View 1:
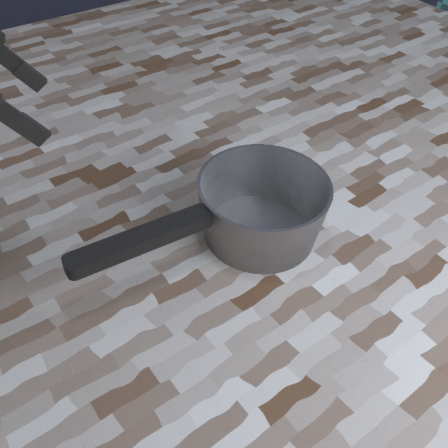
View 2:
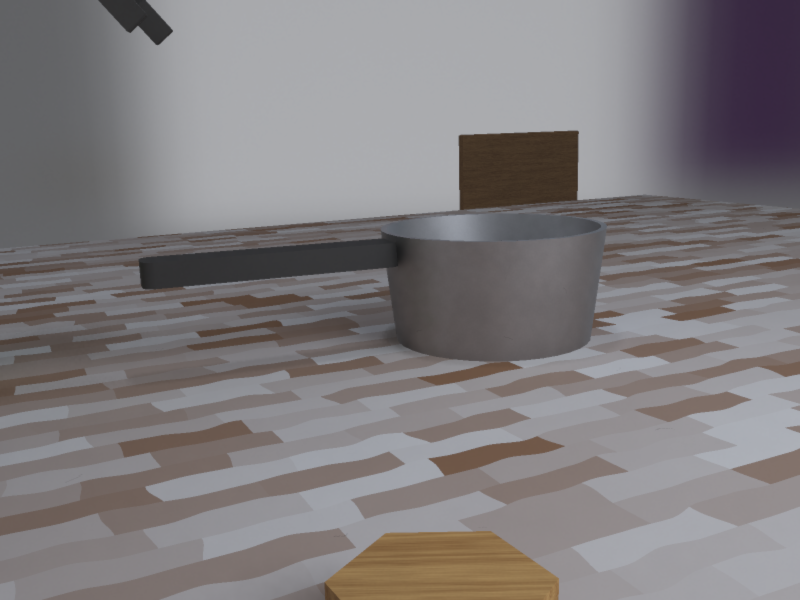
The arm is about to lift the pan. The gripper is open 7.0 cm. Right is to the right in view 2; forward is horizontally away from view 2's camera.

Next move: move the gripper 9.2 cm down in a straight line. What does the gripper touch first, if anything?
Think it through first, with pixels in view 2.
Path of the gripper's tip: (152, 31) to (166, 200)
Height above the table: 18.4 cm to 9.2 cm
Nothing is in the way.
Answer: Nothing
